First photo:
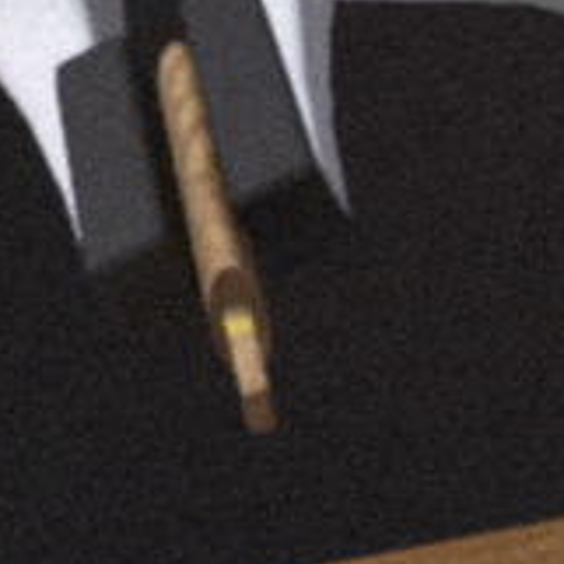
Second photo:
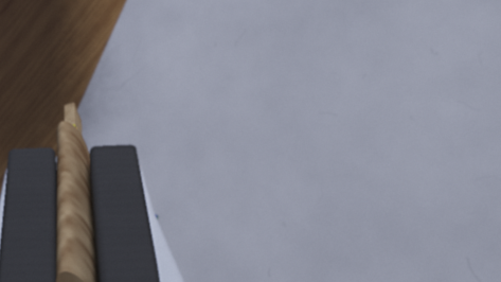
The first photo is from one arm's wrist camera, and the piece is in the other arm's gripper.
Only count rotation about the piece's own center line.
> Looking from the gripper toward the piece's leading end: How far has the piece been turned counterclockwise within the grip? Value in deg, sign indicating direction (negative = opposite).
17
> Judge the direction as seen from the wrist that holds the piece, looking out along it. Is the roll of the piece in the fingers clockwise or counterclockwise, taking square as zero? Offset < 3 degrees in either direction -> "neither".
counterclockwise
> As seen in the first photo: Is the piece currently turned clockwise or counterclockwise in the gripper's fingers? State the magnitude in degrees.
clockwise, 17 degrees
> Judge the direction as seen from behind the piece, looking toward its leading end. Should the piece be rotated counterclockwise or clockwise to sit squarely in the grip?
clockwise
